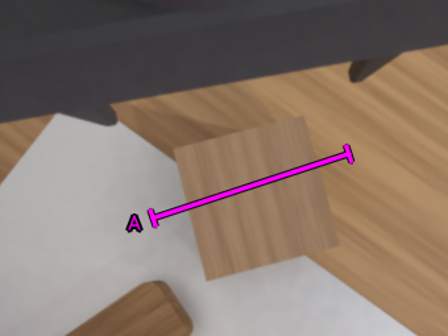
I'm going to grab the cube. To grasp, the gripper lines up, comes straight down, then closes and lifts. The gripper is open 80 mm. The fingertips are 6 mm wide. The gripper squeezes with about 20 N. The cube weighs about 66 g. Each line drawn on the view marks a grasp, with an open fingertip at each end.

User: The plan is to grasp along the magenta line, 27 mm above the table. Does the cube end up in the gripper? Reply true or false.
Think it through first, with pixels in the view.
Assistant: Open fingertips: (153, 218) and (348, 153)
Way in: clear.
The fingers overlap it by 21 mm from their tips.
Width at the pads: 47 mm
Once gripped, the pads press on it head-on.
Weight: about 66 g
Center of mass: (256, 204), 7 mm horizontally from the middle of where it's gripped
The pads can hold that.
Answer: true
